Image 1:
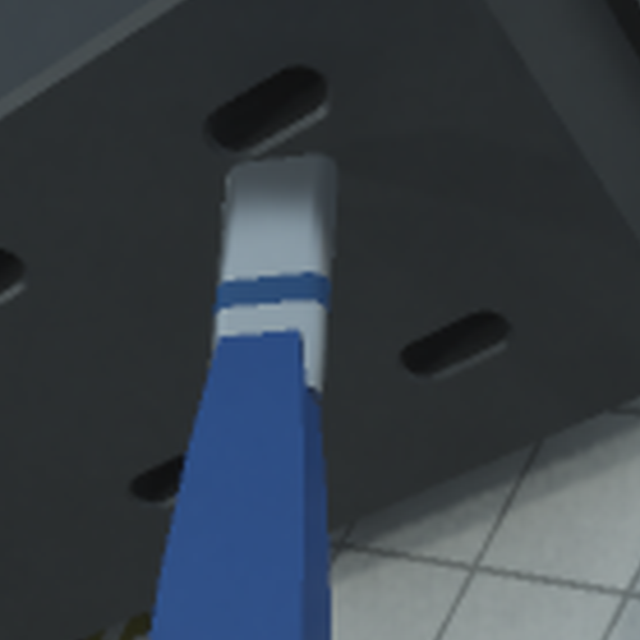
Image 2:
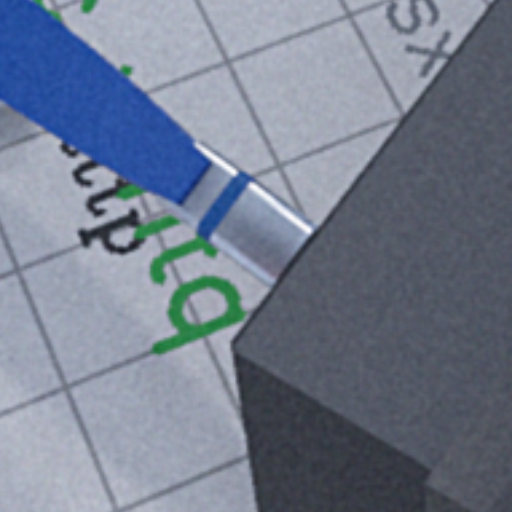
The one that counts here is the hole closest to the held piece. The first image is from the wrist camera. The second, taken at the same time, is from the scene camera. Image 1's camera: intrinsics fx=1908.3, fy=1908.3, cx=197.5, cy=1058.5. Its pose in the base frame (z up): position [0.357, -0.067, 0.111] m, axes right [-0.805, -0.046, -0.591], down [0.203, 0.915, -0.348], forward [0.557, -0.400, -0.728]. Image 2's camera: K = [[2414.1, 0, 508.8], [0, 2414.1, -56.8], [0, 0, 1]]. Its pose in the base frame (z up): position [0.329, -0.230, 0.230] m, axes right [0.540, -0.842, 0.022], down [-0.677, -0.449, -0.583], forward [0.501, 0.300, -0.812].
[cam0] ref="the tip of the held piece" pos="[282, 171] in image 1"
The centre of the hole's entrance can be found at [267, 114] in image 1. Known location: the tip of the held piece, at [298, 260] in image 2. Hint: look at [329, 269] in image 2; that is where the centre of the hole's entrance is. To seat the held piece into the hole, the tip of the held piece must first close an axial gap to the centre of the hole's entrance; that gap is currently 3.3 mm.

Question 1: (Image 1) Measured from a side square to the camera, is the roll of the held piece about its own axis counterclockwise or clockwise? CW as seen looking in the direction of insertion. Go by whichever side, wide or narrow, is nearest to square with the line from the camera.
counterclockwise
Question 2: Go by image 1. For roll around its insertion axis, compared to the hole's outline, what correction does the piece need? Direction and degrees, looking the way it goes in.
Counterclockwise 21°
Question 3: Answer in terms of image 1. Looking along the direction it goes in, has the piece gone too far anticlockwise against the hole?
No
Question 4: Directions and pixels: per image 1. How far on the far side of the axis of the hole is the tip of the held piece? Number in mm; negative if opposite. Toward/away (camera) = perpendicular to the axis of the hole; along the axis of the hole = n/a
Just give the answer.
1.3
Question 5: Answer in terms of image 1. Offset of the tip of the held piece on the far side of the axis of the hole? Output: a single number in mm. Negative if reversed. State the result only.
1.3
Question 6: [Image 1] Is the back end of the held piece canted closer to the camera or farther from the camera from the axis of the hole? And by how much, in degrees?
farther, 12 degrees
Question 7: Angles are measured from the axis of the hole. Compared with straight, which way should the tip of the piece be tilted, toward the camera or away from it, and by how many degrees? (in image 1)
Away from the camera, 12°
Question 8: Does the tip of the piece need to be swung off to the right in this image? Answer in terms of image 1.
No.
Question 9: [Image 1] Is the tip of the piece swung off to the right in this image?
Yes.
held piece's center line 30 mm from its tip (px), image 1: [245, 631]
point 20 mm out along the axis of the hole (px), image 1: [259, 365]
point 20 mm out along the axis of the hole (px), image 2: [144, 160]
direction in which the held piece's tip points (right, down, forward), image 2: [0.74, 0.46, -0.49]
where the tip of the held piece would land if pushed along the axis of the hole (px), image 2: [329, 278]
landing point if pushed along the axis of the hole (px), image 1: [283, 132]
